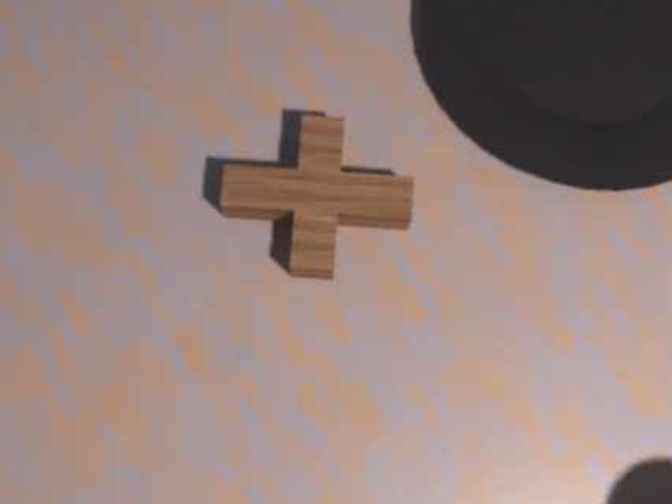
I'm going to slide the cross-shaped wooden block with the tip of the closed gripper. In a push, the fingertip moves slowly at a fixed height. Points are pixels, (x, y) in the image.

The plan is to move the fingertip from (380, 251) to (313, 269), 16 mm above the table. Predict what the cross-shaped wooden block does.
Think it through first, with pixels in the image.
In the image, it goes mostly left.
The center of mass is at (317, 197).
The push's line passes below the center of mass.
Pushing left, below the center of mass, turns it clockwise.
Answer: It slides, and turns clockwise by about 20° (seen from above).
